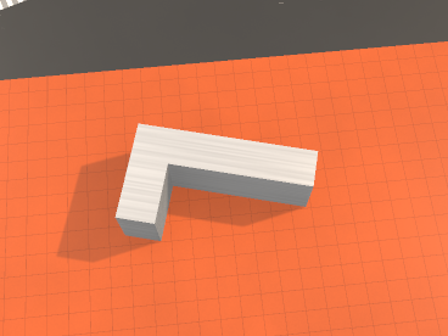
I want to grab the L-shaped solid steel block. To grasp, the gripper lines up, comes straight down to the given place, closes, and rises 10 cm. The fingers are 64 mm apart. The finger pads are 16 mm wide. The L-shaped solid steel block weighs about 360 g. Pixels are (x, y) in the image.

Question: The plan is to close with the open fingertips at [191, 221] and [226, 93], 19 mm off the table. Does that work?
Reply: Yes
